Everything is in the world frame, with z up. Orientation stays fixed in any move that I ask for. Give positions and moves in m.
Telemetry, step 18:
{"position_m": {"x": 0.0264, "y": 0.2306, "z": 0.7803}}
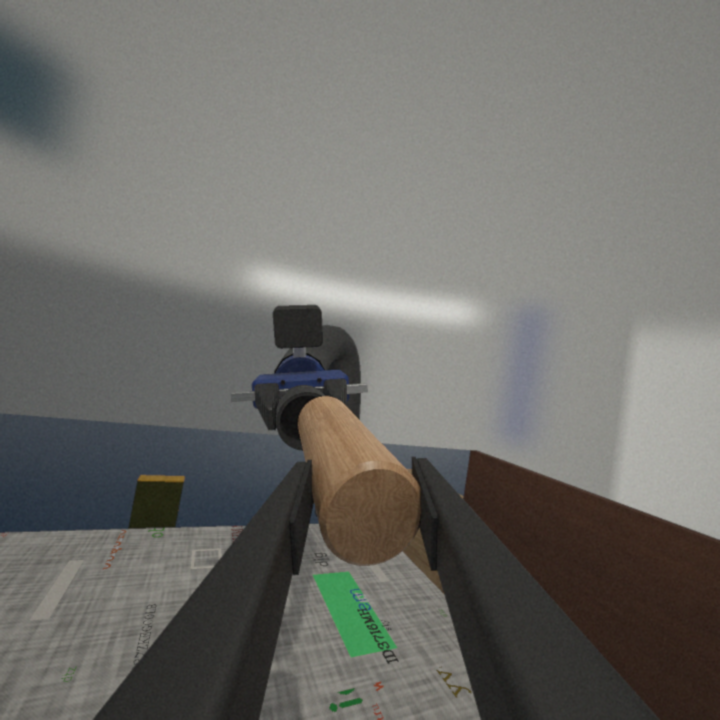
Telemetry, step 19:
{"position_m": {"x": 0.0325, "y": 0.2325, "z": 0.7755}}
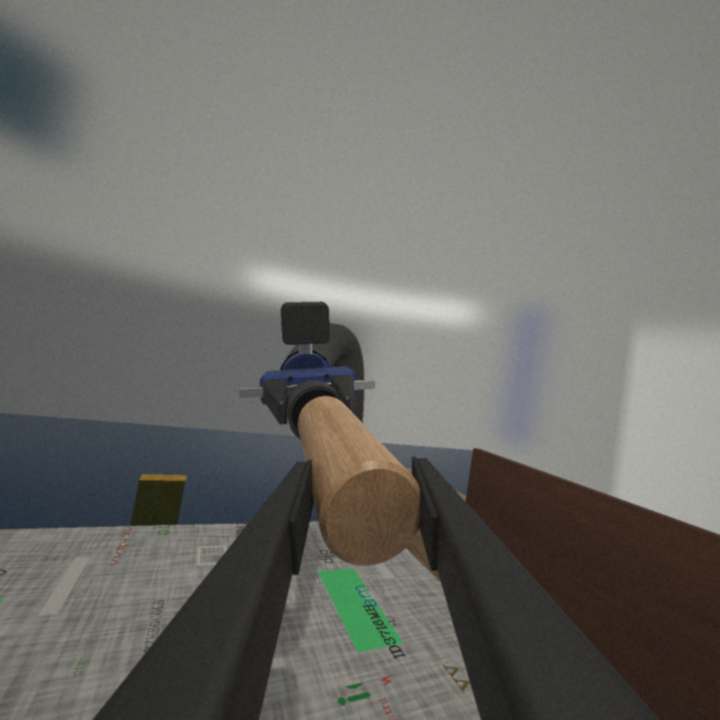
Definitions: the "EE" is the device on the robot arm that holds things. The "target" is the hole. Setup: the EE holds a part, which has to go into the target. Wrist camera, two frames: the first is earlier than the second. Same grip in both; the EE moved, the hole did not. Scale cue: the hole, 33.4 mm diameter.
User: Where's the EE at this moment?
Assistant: {"x": 0.0325, "y": 0.2325, "z": 0.7755}
